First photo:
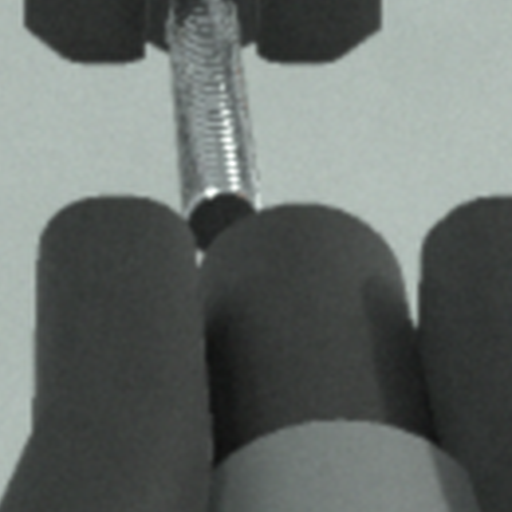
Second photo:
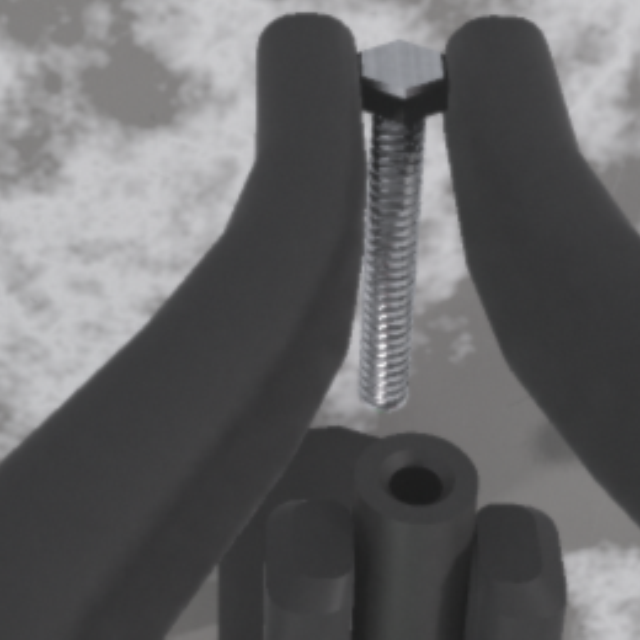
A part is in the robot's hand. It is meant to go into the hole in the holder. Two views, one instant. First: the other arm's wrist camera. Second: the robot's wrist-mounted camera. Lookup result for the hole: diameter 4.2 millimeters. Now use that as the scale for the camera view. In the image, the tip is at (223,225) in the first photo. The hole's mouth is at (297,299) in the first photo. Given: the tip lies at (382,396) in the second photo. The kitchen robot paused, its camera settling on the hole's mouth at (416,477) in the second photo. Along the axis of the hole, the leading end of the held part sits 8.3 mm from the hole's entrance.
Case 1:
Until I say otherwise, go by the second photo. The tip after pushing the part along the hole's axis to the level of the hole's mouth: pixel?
(377,473)
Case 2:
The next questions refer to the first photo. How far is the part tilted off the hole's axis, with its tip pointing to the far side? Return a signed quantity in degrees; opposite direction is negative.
-1
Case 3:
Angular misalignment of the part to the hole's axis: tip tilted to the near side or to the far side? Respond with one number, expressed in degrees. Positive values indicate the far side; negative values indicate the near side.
-1
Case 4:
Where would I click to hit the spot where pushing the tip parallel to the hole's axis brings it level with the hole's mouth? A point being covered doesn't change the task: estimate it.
(231,305)
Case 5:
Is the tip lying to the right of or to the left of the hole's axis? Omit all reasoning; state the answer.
Left
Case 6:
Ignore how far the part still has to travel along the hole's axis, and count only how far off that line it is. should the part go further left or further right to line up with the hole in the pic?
further right
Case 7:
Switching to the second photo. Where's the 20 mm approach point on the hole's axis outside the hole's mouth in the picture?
(431,281)
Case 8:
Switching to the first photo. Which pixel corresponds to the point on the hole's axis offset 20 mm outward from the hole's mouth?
(272,119)
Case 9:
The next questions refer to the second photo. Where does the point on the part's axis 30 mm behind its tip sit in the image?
(401,70)
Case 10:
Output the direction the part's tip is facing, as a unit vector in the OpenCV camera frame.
[0.00, 0.86, 0.51]
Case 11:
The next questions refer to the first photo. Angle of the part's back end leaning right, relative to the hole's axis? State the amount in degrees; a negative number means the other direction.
0
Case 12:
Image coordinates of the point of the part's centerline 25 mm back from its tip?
(202,31)
